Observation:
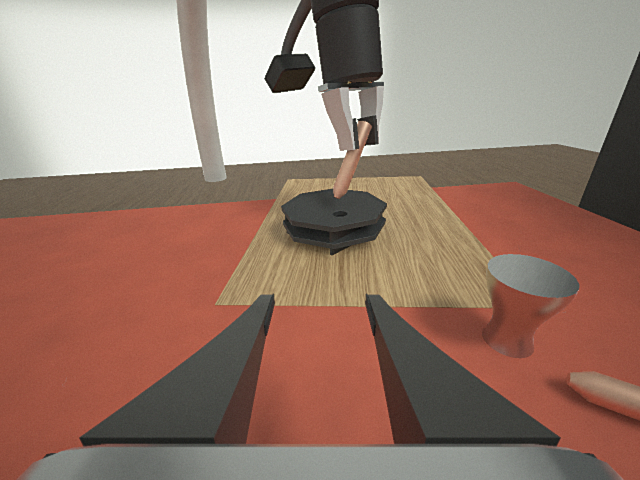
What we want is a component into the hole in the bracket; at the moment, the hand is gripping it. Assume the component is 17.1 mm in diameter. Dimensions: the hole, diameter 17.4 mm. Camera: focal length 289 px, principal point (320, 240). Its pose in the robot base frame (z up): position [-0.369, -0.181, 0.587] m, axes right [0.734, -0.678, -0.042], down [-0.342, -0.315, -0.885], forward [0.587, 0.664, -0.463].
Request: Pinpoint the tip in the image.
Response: (336, 198)
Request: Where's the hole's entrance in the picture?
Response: (339, 213)
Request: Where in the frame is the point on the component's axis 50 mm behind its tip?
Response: (352, 157)
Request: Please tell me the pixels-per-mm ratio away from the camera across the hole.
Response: 0.3
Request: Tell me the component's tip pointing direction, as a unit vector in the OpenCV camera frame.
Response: [-0.35, 0.93, 0.02]
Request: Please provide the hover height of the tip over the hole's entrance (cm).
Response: 1.4 cm
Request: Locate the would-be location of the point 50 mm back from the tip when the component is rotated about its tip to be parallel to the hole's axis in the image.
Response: (336, 154)
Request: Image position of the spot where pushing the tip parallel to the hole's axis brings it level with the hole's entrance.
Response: (337, 209)
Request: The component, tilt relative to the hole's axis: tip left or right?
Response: Left
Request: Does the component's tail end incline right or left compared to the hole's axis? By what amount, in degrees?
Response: Right, 22°
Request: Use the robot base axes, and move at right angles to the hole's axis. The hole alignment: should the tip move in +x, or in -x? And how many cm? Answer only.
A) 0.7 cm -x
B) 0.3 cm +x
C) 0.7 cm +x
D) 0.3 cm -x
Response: A
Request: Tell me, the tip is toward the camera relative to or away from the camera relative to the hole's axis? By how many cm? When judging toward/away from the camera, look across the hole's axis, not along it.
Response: Hard to tell from this view: somewhere between 0.5 cm away and 1.8 cm away. A closer look or another angle would help.
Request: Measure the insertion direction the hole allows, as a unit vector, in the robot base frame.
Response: [0.00, 0.00, -1.00]
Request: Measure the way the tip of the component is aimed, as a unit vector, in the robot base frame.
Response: [-0.57, -0.04, -0.82]
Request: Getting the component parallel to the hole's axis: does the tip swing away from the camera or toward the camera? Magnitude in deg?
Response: Away, 28°
